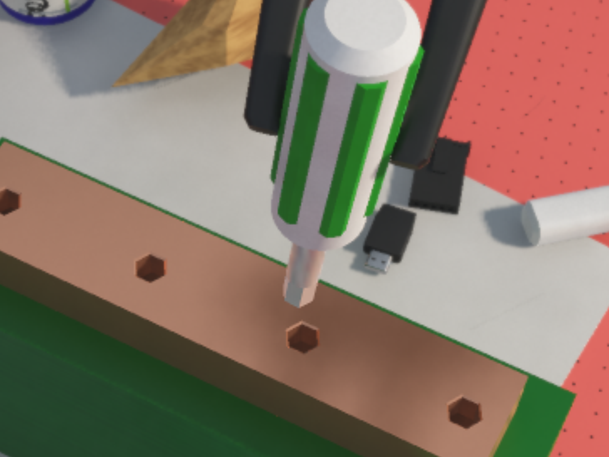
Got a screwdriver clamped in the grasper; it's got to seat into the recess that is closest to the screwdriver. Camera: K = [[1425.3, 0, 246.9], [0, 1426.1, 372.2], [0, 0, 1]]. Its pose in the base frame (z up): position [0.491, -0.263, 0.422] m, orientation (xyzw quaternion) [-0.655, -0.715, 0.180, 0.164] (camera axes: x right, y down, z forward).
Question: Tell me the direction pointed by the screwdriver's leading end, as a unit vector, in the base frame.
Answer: [-0.04, -0.09, -0.99]
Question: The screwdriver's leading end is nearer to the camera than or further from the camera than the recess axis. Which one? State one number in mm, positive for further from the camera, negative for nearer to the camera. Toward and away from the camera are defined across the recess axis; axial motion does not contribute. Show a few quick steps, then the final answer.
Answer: Leading end at (297, 294), recess at (302, 337)
Gap along the axis ≈ 28.4 mm
Pushed straight in, it lands at (294, 354)
Its miss has a component of 17.1 px nearer to the camera
Scale that way ≈ 3.51 px/mm
Offset = 17.1 / 3.51 = 4.9 mm
So: -4.9
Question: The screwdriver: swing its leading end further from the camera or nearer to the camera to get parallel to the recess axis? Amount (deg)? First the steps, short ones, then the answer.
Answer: Leading end at (297, 294)
50 mm back along its center line: (327, 174)
If it were straight, that would be at (305, 163)
The difference has a component of 9.4 px nearer to the camera
At about 4.1 px/mm, that's 9.4 / 4.1 = 2.3 mm
Its top leans asin(2.3 / 50) = 3° that way, so its leading end points further from the camera
So: 3° nearer
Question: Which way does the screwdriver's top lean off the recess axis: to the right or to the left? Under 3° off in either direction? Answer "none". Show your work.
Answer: Leading end at (297, 294)
50 mm back along its center line: (327, 174)
If it were straight, that would be at (305, 163)
The difference has a component of 22.4 px to the right
At about 5.04 px/mm, that's 22.4 / 5.04 = 4.4 mm
Its top leans asin(4.4 / 50) = 5° that way, so its leading end points to the left
So: right
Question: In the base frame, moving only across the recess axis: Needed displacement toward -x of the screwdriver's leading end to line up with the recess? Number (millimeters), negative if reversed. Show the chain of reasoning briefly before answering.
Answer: Move to the right ≈ 1.8 mm, along [-0.02, 1.00, 0.00]
Move further from the camera ≈ 4.9 mm, along [-1.00, -0.02, 0.00]
x: 1.8 × -0.02 + 4.9 × -1.0 = -4.9 mm
So: +4.9
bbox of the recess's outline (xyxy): [287, 323, 317, 351]
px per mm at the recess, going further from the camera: 3.5
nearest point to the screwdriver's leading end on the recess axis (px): (306, 276)
